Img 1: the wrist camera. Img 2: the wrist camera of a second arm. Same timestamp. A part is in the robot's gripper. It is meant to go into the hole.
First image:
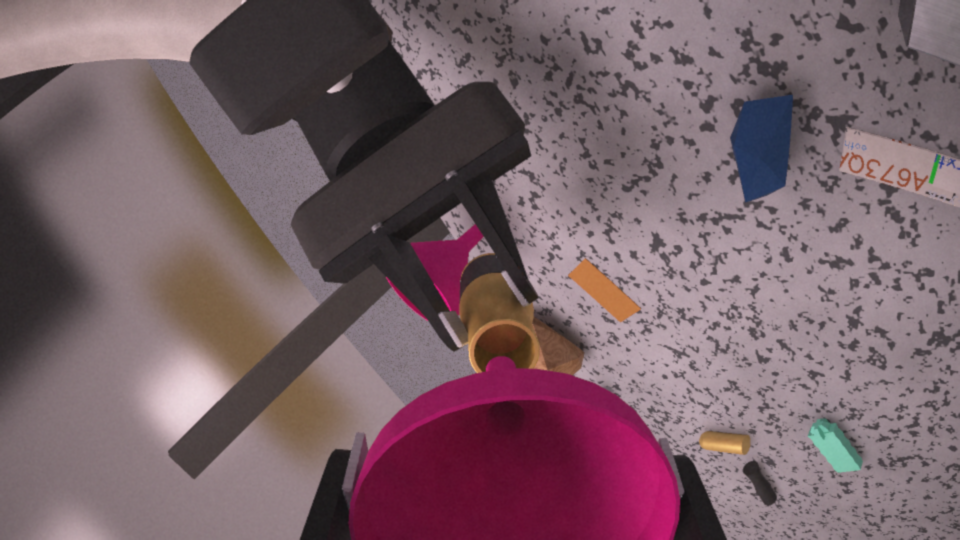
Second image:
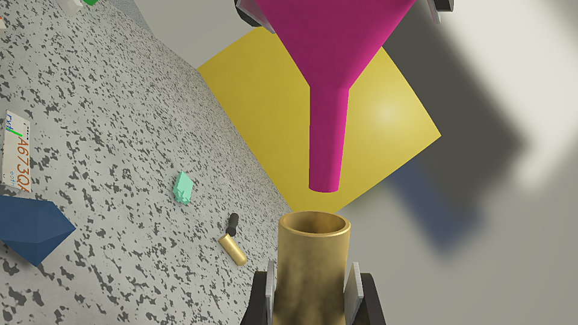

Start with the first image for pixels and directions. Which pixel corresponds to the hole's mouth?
(504, 352)
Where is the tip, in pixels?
(501, 370)
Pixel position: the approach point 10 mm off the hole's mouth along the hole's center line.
(506, 365)
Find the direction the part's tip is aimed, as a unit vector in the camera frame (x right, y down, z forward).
[0.00, -0.21, 0.98]
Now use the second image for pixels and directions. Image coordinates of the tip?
(323, 188)
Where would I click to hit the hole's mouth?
(314, 221)
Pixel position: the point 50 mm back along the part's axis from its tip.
(331, 27)
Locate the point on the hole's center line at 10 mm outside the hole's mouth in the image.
(316, 192)
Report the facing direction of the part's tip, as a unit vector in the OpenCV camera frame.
[-0.04, 0.98, 0.22]
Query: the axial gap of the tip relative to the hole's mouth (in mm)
12 mm
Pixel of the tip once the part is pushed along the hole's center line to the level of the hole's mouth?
(321, 221)
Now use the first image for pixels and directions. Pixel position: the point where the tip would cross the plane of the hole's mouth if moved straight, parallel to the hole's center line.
(498, 355)
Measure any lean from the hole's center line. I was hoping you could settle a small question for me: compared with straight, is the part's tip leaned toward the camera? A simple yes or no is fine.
No
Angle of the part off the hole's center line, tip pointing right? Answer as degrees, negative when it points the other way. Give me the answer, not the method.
+1
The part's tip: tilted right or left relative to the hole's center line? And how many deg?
right, 1°
